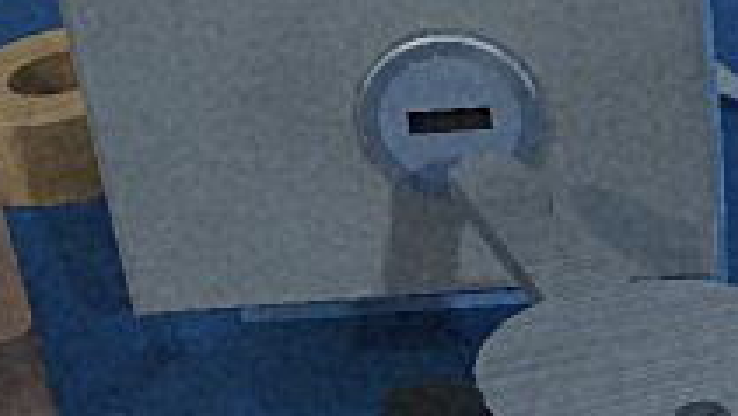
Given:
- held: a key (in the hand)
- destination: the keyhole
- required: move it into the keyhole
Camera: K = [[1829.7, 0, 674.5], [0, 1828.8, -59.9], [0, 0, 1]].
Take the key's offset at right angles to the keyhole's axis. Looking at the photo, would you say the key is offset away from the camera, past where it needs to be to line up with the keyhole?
No
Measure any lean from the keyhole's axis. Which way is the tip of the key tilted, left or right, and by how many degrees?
Left, 20.6 degrees
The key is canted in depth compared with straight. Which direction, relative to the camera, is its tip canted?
Away from the camera
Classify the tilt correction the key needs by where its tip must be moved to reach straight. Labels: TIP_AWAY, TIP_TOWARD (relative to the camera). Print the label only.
TIP_TOWARD
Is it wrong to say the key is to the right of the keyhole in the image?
No
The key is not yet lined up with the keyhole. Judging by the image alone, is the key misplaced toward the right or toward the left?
Toward the right
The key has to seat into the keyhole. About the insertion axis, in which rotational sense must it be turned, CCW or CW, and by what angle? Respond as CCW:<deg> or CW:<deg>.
CCW:5.8
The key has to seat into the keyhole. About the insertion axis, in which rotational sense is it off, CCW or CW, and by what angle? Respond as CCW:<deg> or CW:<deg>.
CW:5.8
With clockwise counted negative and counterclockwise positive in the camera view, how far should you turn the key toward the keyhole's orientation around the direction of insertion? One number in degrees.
+5.8°
